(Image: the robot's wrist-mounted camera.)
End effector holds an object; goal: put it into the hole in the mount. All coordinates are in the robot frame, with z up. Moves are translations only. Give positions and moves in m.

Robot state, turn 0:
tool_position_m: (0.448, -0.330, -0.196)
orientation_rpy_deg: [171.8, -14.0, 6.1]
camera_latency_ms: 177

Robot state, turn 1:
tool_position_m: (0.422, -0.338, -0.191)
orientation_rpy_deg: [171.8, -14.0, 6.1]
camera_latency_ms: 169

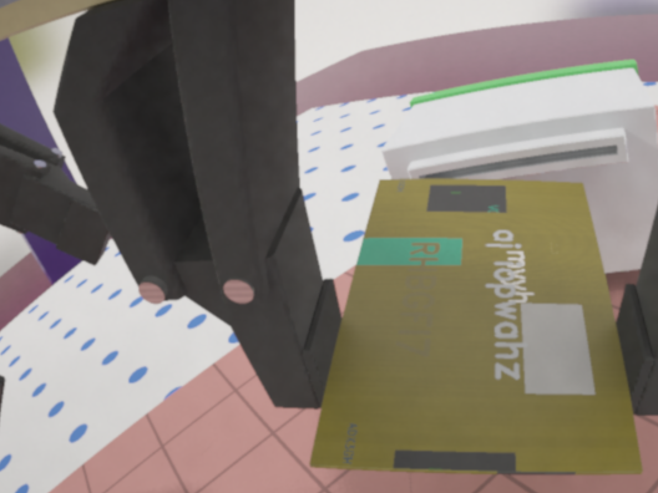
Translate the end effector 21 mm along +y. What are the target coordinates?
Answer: (0.422, -0.317, -0.191)
